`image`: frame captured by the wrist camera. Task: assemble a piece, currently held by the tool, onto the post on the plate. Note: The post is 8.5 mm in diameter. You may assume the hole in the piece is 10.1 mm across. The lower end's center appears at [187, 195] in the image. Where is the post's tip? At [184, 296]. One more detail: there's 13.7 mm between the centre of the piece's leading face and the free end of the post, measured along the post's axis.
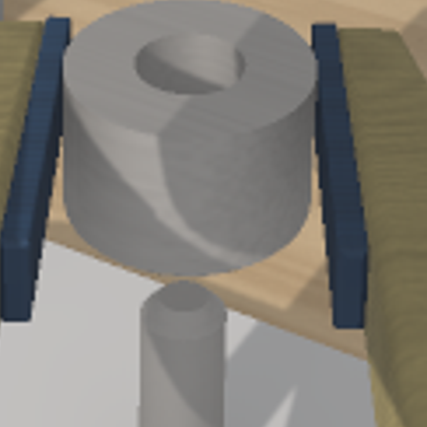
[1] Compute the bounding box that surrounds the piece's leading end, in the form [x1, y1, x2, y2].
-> [63, 124, 310, 278]
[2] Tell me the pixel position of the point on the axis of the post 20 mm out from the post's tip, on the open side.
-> [187, 114]
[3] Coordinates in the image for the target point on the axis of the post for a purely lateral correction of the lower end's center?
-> [186, 172]
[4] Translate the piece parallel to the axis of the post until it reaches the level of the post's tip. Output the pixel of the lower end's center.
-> [184, 321]
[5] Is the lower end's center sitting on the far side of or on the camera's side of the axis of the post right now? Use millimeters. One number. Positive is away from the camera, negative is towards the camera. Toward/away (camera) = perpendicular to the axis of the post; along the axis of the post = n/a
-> -3.8
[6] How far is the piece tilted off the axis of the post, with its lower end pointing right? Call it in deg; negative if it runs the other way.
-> 0.1
